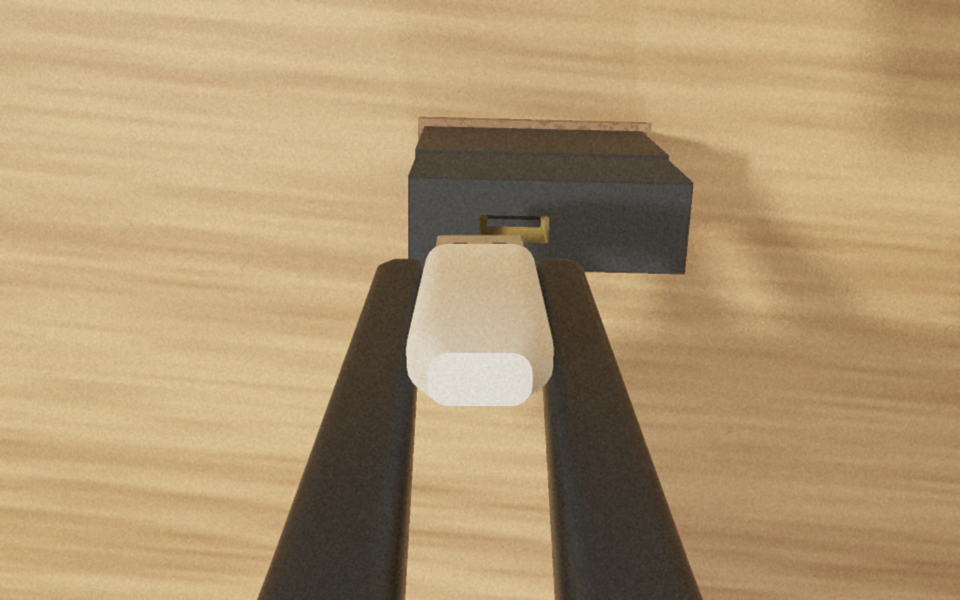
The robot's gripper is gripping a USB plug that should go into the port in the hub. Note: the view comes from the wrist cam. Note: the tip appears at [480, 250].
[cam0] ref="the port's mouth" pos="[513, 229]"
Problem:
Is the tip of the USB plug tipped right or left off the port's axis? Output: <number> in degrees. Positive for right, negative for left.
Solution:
0
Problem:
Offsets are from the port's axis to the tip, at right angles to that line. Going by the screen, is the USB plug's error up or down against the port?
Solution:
The error is up on the screen.
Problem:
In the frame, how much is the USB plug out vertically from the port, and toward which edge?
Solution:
5.5 mm, toward the top edge
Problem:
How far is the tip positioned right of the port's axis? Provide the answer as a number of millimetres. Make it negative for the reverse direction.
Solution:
-6.0
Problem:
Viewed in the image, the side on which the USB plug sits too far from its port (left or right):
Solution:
Left
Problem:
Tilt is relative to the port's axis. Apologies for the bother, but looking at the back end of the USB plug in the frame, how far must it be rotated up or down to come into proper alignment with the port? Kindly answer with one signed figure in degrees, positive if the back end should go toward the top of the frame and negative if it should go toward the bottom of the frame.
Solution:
-2°
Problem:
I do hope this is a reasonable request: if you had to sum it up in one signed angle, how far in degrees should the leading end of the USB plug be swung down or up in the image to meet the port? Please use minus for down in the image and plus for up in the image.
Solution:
+2°
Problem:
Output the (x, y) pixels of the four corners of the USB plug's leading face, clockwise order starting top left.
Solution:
[437, 234], [522, 234], [522, 265], [437, 265]
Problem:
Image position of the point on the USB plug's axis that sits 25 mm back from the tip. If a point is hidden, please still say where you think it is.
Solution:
[480, 299]
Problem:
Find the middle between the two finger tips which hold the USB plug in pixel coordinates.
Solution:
[480, 270]
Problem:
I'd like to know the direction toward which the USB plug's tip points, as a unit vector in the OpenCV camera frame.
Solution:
[0.00, -0.28, 0.96]
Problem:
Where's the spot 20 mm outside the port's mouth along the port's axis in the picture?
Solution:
[518, 259]
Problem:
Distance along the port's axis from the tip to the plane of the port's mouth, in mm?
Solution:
Unclear when looking along the axis: about 21 to 38 mm. A look from the side would help.
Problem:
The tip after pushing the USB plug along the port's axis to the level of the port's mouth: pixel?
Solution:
[480, 198]
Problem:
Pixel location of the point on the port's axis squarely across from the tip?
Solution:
[521, 287]
